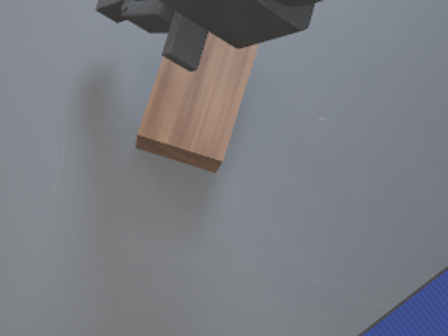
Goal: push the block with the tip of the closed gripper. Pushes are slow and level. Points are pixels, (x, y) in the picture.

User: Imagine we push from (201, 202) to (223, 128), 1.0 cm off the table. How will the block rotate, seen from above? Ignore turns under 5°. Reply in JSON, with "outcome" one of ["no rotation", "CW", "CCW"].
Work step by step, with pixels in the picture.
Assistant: In the picture, it goes mostly up.
The center of mass is at (196, 95).
The push's line passes right of the center of mass.
Pushing up, right of the center of mass, turns it counterclockwise.
Answer: {"outcome": "CCW"}
